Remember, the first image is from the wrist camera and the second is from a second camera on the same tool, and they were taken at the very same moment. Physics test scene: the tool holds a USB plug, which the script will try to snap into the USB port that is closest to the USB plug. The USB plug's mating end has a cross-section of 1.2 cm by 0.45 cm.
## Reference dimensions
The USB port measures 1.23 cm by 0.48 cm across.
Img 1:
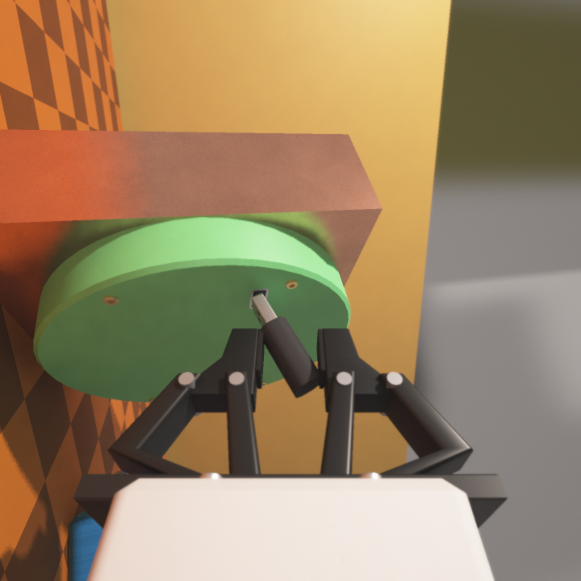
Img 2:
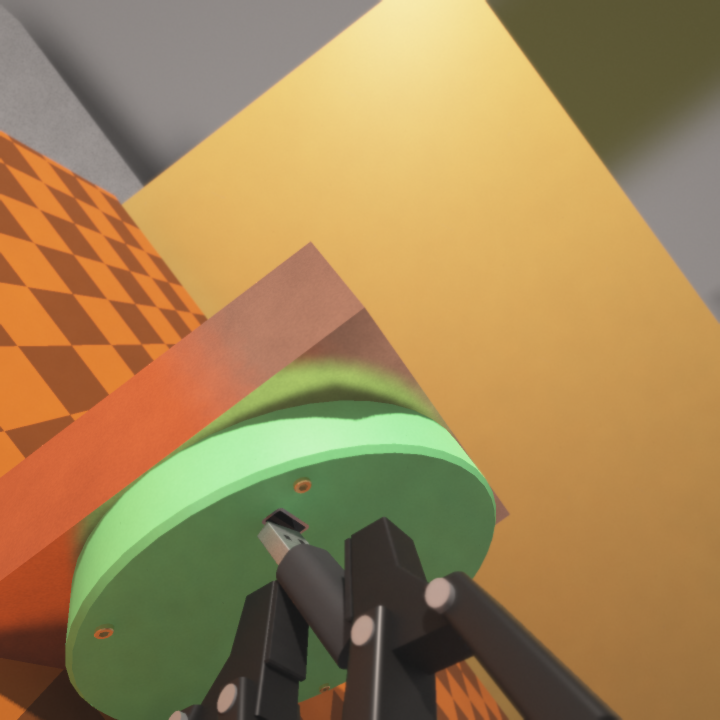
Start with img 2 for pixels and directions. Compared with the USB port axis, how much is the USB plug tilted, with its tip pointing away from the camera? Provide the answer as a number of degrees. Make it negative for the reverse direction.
9
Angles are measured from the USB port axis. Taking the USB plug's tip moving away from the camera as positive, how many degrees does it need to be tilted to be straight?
-9°
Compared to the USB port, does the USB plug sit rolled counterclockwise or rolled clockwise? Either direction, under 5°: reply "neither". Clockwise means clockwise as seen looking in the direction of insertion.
Counterclockwise
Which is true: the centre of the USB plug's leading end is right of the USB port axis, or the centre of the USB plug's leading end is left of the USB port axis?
Left
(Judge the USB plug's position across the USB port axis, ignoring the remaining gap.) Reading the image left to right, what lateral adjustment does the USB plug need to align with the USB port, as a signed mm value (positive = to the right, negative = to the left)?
+2.5 mm
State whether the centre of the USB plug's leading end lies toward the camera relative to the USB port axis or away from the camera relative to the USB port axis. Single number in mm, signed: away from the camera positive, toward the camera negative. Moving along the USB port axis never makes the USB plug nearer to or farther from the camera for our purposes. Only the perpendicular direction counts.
-2.1
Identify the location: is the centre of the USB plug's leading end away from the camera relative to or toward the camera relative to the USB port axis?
Toward
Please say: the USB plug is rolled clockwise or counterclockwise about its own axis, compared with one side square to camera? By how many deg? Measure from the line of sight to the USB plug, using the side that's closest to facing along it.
22° counterclockwise
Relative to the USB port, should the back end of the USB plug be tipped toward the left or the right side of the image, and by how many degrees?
Toward the left side, 16 degrees
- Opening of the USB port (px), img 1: (258, 299)
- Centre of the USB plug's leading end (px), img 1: (257, 302)
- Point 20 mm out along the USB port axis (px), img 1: (267, 345)
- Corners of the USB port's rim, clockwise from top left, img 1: (253, 290), (266, 289), (263, 306), (251, 307)
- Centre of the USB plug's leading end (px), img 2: (278, 533)
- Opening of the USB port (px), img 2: (286, 524)
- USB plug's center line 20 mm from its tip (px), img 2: (320, 587)
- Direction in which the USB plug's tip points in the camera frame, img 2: [-0.59, -0.32, 0.74]
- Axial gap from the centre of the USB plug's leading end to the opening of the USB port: 3.3 mm
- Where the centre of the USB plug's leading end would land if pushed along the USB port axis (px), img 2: (275, 523)
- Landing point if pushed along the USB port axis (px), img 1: (256, 295)
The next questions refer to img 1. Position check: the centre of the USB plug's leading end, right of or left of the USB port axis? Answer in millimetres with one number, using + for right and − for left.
-0.8
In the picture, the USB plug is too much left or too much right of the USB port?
Too much left
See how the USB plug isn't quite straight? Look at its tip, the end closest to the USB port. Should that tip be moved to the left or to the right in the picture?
Right
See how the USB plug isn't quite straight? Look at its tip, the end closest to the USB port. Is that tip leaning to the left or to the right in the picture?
Left
